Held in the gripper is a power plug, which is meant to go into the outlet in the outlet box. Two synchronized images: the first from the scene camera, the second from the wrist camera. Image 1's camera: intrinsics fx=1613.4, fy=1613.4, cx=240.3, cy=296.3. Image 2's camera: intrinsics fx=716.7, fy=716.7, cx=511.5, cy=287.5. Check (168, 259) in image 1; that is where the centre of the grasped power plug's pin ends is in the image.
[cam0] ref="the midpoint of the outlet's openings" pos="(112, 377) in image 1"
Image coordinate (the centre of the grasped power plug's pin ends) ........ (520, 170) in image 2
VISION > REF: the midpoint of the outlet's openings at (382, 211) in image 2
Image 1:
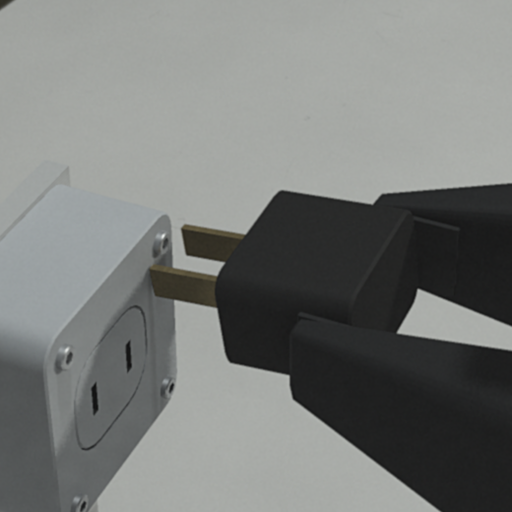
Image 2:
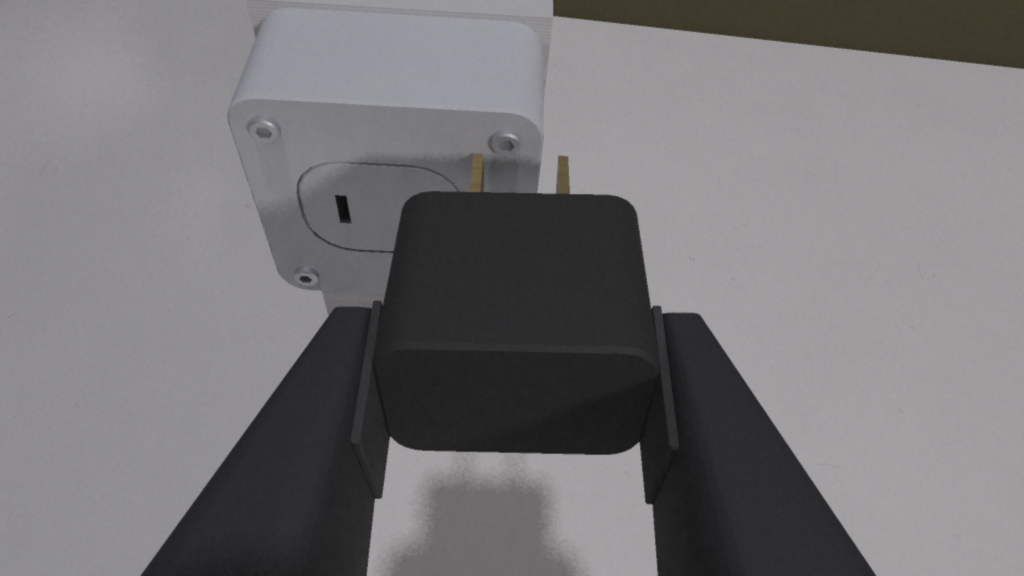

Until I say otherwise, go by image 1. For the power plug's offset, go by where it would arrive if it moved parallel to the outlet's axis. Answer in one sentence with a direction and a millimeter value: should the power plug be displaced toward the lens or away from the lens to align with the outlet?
It should be displaced 9 mm toward the lens.
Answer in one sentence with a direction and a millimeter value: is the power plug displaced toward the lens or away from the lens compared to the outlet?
It is displaced 9 mm away from the lens.
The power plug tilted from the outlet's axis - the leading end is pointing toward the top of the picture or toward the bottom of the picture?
down
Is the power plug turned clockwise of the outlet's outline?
No.
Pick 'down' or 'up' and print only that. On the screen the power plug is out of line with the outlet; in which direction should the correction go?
down
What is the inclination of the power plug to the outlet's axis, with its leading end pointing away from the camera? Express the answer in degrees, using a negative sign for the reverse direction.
5
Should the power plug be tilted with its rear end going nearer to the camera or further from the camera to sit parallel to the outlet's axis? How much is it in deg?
further, 5°
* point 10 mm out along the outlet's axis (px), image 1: (161, 392)
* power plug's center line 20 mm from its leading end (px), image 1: (266, 277)
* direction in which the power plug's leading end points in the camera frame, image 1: [-0.90, -0.17, 0.41]
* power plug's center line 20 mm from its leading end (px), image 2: (518, 261)
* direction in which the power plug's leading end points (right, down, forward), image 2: [0.02, -0.73, 0.69]
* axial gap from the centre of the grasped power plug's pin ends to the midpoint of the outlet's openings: 0 mm
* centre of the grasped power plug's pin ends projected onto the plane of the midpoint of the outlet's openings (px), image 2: (520, 168)
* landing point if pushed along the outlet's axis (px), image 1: (165, 258)
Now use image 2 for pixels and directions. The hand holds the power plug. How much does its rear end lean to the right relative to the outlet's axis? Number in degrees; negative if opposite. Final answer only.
-1
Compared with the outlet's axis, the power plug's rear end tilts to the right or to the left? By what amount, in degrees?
left, 1°
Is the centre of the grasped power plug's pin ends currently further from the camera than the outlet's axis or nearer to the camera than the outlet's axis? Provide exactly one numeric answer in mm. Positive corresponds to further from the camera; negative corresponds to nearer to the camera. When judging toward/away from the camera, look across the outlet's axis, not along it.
-13
